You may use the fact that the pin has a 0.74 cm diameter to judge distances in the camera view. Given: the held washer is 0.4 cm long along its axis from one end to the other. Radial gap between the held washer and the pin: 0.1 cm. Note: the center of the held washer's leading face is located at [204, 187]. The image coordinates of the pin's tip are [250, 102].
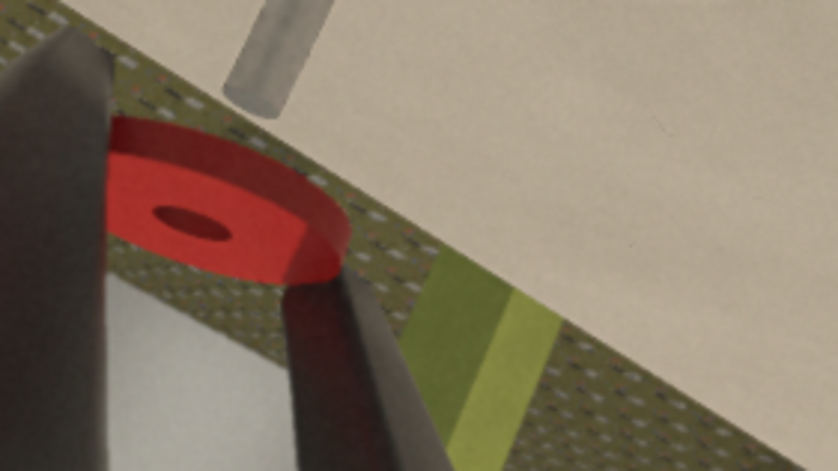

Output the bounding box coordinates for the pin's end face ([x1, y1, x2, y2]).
[221, 85, 279, 119]
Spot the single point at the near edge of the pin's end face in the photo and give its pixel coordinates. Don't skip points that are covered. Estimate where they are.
[255, 93]
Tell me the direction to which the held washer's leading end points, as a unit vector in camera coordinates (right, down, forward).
[0.28, -0.92, 0.28]
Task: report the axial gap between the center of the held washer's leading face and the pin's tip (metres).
0.0119 m
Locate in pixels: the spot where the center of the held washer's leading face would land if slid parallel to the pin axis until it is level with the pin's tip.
[248, 98]
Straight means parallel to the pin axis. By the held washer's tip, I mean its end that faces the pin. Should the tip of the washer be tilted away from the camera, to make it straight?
No
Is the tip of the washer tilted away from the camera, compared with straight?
Yes
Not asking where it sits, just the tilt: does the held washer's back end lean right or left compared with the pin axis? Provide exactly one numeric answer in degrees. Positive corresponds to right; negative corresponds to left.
7
